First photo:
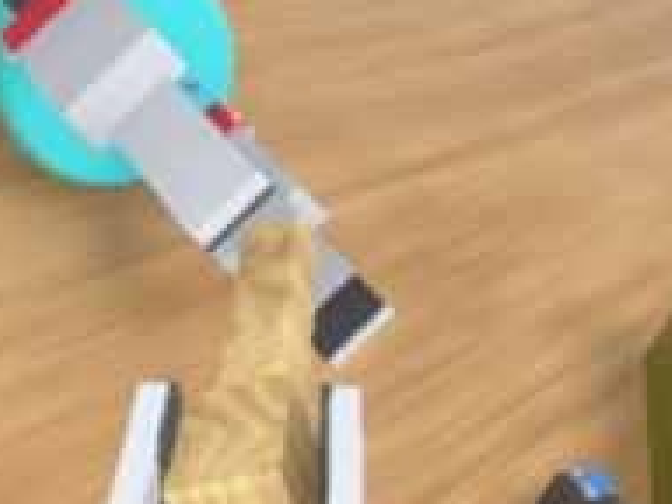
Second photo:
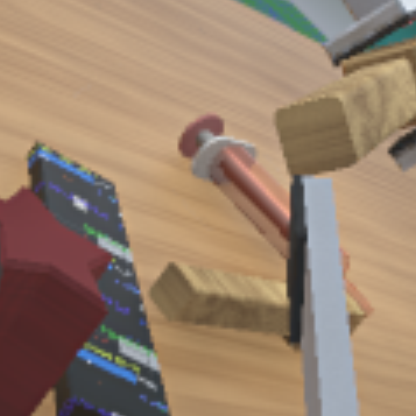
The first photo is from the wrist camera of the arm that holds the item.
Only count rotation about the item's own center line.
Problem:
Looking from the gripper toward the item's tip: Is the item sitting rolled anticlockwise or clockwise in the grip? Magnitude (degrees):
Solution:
Anticlockwise, 17°
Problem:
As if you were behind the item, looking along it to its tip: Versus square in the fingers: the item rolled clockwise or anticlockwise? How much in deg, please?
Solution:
Anticlockwise, 17°
